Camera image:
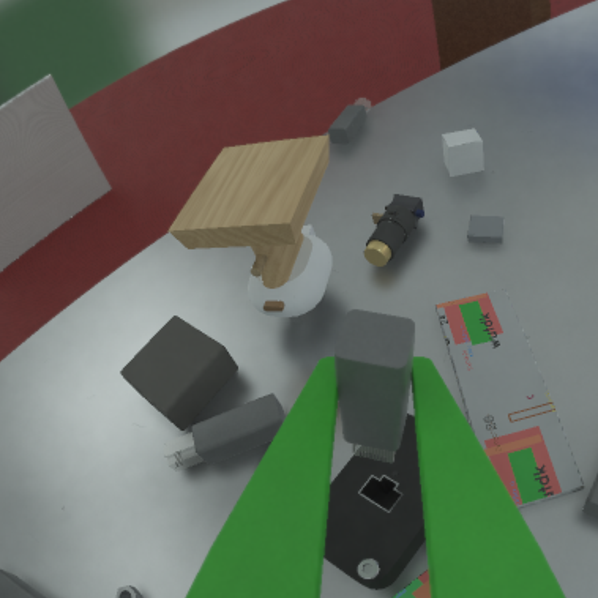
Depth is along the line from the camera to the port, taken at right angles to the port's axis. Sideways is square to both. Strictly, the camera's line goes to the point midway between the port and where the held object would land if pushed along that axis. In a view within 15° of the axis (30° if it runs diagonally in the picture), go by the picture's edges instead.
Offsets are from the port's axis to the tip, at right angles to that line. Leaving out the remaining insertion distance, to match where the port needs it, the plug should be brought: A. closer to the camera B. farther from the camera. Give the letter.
A

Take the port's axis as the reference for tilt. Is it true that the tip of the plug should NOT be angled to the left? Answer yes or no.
yes

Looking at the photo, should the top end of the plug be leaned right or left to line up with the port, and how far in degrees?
Left, 10°

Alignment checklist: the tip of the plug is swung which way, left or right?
left

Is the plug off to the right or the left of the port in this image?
The right

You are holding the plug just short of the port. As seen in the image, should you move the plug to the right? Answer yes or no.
No

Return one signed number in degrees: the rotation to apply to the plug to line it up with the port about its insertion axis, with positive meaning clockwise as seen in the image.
24

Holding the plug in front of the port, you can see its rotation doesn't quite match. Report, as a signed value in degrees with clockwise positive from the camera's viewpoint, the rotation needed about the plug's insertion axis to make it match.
+24 degrees

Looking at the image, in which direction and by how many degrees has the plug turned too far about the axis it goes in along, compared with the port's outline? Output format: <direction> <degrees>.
counterclockwise 24
